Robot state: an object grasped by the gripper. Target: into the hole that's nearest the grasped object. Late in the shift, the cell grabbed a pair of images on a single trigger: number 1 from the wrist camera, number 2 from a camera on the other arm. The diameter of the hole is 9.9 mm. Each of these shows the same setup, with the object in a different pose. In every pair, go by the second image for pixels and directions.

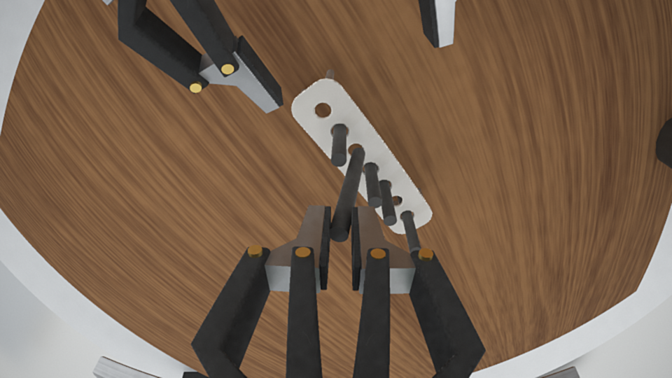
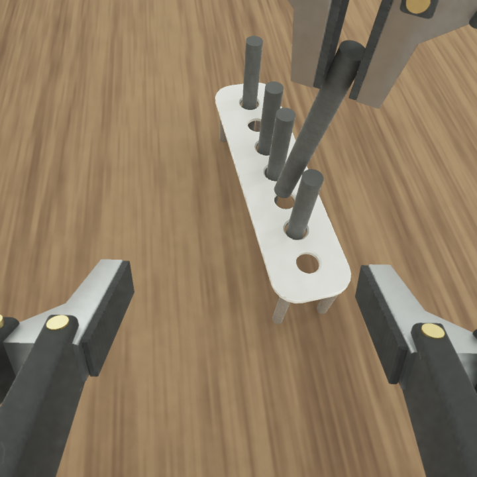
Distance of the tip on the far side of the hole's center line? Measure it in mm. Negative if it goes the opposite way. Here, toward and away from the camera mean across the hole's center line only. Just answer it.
-3.4

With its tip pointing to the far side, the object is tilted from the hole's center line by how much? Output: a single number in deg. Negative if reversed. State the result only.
+3

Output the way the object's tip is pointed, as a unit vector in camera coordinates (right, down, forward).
[-0.17, 0.42, 0.89]

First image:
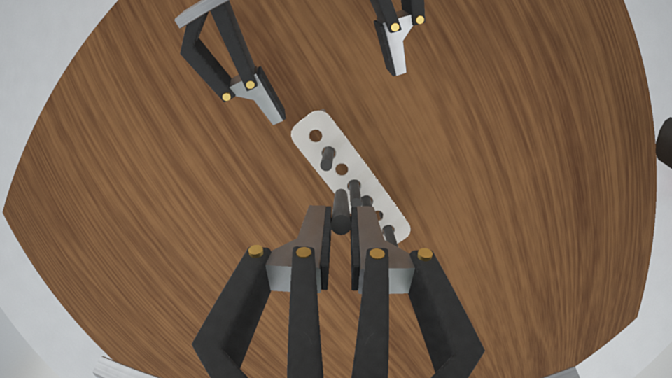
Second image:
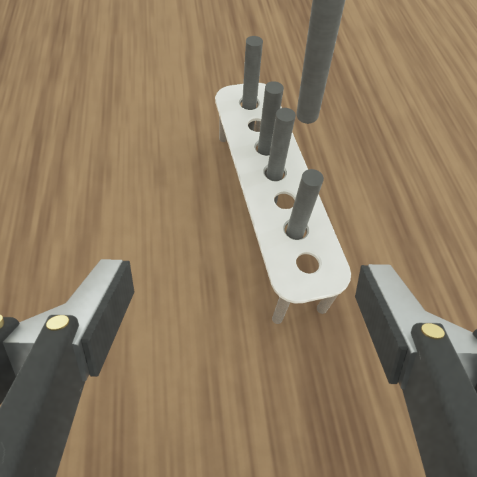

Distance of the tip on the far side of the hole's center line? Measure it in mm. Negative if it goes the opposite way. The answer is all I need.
+2.1

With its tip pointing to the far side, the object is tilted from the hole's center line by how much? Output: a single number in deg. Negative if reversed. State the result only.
+12

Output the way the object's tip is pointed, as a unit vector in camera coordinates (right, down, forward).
[0.05, 0.33, 0.94]

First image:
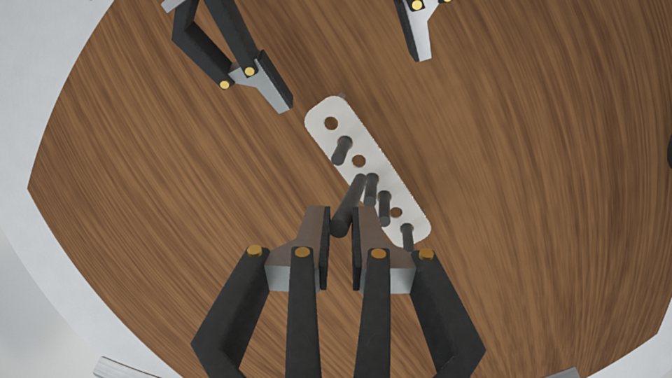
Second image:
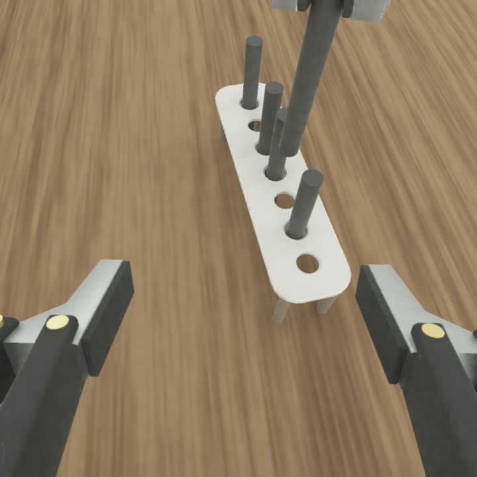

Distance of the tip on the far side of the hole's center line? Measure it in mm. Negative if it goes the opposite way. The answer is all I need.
+1.2

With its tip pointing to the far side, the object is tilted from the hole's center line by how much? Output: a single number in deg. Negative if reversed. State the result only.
+8

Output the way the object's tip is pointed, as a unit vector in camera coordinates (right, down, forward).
[-0.04, 0.38, 0.92]

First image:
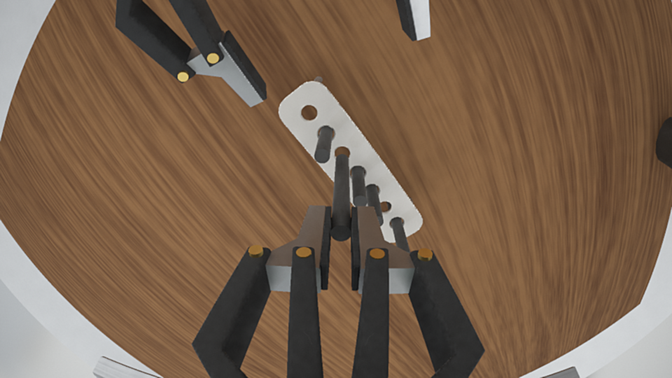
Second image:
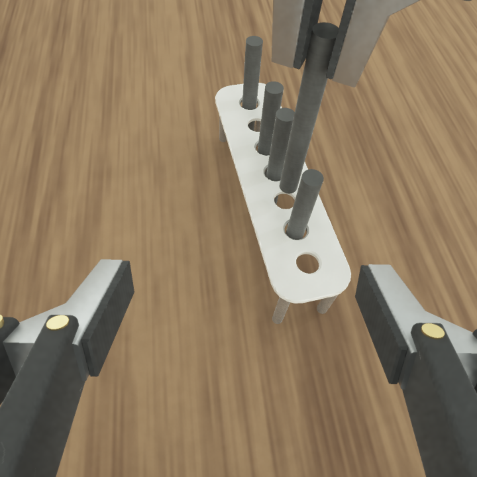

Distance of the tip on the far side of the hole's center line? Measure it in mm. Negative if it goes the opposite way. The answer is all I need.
0.0

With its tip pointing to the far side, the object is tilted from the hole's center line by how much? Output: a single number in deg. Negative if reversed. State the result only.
0

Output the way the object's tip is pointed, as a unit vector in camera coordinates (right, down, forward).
[-0.04, 0.50, 0.86]

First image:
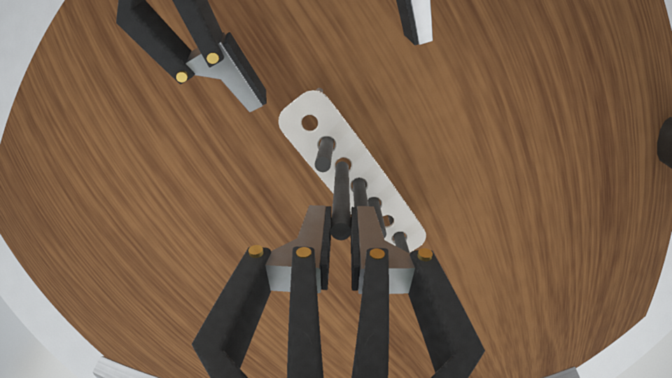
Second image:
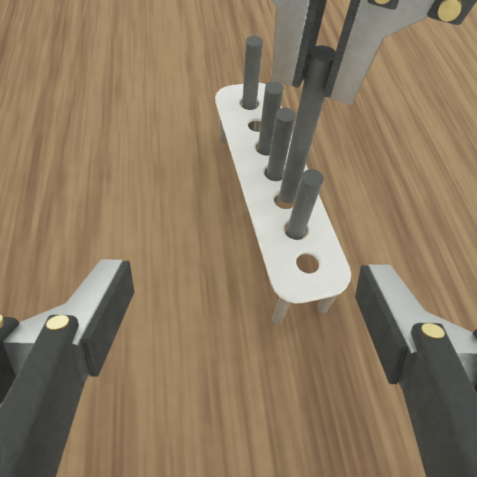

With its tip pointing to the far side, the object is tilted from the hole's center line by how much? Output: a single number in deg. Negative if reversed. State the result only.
0

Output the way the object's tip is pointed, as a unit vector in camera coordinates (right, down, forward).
[-0.04, 0.50, 0.86]

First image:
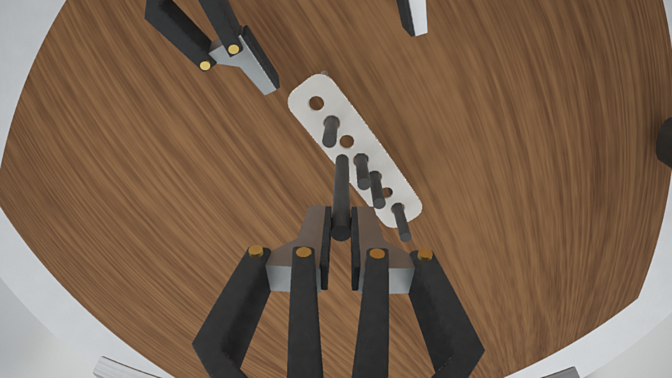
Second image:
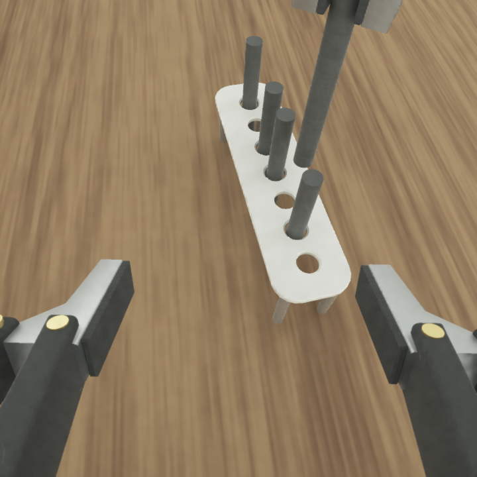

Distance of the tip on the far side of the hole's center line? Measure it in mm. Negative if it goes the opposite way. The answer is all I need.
+2.0

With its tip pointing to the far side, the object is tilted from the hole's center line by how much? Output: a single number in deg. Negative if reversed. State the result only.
0

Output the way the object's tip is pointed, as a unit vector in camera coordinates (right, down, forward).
[-0.04, 0.50, 0.86]
